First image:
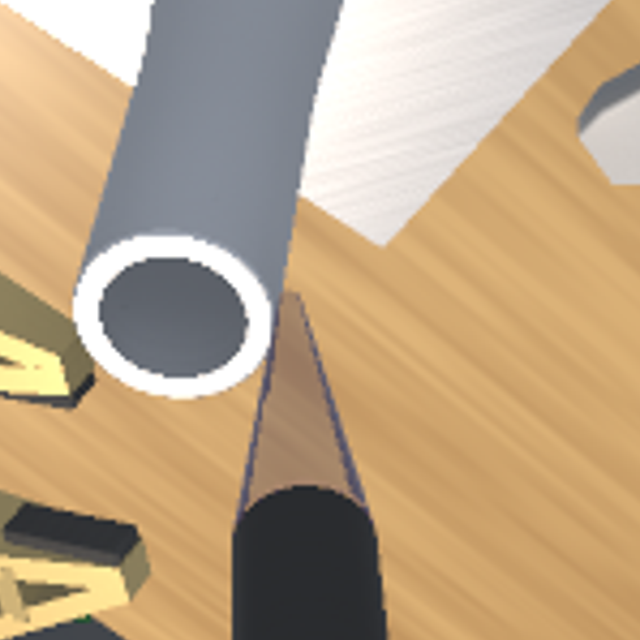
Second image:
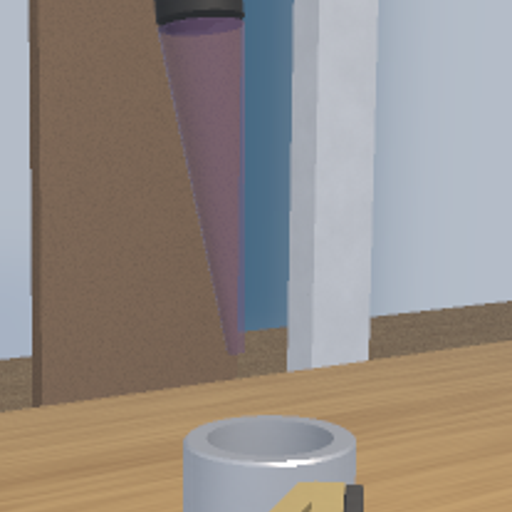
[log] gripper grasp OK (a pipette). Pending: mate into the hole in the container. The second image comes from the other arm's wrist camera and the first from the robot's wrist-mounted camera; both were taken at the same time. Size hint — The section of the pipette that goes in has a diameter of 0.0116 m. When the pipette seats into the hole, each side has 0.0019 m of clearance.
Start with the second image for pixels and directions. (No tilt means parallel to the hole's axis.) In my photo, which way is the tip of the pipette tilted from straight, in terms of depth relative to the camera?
Toward the camera
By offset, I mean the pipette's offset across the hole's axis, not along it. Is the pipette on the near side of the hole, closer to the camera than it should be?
No
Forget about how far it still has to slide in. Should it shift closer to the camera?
Yes
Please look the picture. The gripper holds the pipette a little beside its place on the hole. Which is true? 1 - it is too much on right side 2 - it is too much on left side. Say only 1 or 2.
2
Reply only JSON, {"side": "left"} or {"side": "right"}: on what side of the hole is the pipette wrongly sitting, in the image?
{"side": "left"}
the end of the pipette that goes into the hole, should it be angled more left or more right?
left
